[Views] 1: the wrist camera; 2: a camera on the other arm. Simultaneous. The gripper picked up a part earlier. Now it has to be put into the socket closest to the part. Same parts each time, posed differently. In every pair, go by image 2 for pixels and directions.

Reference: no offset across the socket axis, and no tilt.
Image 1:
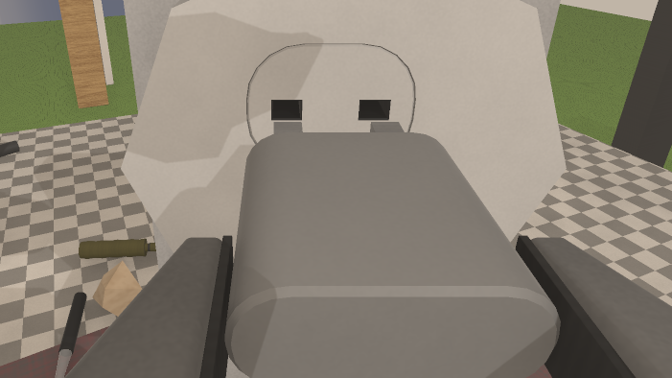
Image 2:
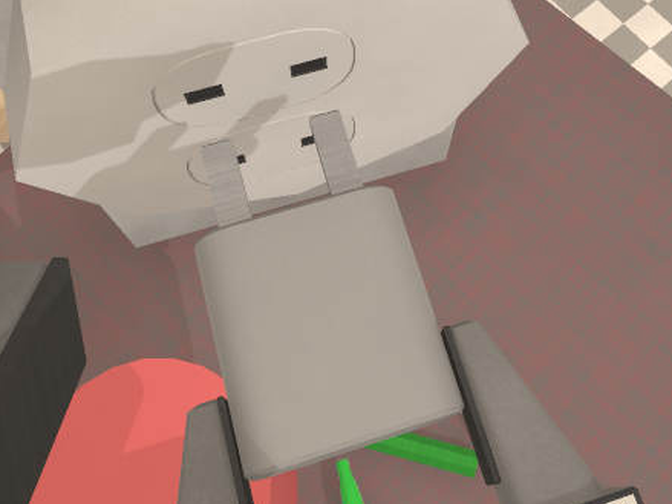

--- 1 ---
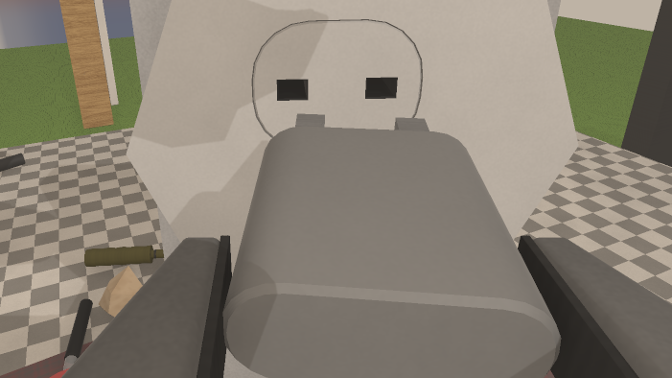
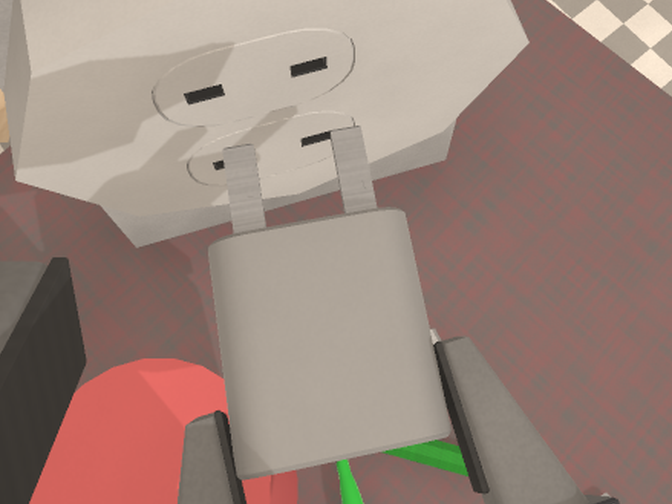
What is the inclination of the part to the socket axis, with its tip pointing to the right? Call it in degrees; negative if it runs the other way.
6.0
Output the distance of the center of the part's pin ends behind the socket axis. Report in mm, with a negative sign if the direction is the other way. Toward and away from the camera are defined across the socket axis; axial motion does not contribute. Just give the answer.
4.2
